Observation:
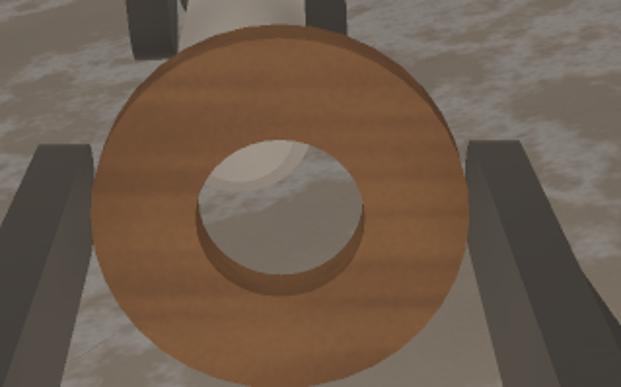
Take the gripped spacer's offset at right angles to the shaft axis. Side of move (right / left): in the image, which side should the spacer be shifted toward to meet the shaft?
Left
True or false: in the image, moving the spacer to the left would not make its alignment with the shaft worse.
True
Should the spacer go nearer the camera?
Yes
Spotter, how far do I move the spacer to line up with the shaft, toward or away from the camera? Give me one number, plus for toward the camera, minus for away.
+5 mm
